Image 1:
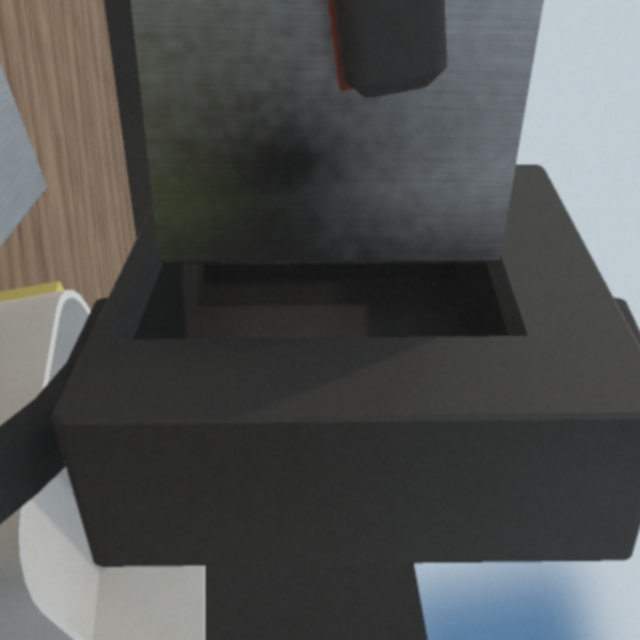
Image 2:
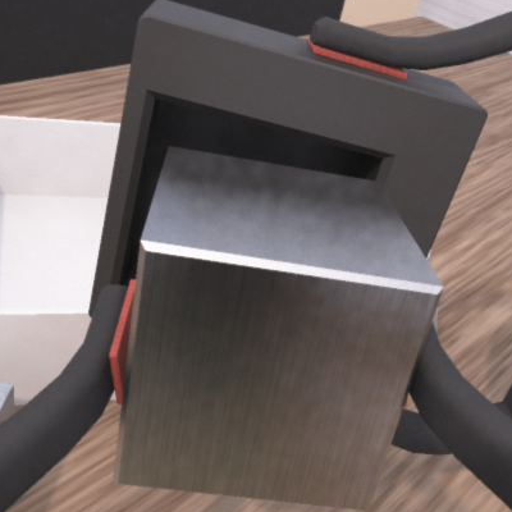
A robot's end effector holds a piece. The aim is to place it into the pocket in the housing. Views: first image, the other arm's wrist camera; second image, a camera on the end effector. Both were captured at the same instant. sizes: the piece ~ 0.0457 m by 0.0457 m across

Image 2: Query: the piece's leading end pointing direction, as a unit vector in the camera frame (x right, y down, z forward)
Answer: [-0.04, -0.45, 0.89]

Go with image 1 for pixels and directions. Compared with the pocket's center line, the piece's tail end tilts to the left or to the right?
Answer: right

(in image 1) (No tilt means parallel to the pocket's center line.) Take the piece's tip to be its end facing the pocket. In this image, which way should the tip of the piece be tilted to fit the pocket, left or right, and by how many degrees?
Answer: Right, 3 degrees

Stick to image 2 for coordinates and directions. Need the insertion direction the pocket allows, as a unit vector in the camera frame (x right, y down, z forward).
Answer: [-0.03, -0.49, 0.87]

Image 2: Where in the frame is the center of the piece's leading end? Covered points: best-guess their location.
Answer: [256, 258]

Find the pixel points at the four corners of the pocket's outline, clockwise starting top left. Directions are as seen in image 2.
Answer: [153, 100], [384, 161], [315, 349], [114, 306]

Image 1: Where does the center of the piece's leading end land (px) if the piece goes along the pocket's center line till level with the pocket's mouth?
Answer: [325, 249]

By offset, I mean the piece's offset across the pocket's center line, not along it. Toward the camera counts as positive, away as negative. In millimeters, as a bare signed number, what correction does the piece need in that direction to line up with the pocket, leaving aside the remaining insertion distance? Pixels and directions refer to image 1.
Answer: -3.2

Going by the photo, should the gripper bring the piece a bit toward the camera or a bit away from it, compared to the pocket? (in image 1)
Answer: A bit away from the camera, 3.2 mm.

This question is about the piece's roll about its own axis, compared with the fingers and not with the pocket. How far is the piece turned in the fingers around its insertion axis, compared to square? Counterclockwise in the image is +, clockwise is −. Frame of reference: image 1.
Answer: -10°

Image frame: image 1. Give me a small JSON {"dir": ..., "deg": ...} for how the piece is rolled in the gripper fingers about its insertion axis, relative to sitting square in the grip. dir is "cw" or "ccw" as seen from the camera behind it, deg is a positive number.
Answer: {"dir": "cw", "deg": 10}

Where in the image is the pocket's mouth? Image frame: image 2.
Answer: [242, 237]

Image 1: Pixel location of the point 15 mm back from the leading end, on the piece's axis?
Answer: [326, 101]

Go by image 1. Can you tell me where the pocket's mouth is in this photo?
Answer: [325, 240]

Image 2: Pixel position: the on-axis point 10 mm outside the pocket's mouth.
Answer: [242, 255]

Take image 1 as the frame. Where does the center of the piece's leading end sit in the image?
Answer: [323, 194]

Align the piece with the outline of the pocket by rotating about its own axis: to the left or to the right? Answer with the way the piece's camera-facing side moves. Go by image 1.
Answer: left

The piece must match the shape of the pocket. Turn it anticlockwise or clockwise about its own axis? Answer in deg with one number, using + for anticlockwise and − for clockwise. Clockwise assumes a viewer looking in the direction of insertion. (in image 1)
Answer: -5

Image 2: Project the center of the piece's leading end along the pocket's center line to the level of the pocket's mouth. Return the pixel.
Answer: [255, 240]

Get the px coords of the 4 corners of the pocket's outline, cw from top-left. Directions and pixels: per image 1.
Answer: [192, 177], [463, 175], [511, 328], [129, 331]

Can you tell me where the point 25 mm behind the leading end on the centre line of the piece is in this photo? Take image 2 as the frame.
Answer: [260, 309]

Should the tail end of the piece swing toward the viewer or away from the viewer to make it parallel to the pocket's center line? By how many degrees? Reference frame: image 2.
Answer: away, 3°

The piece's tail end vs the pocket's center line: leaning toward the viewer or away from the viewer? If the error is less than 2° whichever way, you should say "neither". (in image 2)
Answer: toward
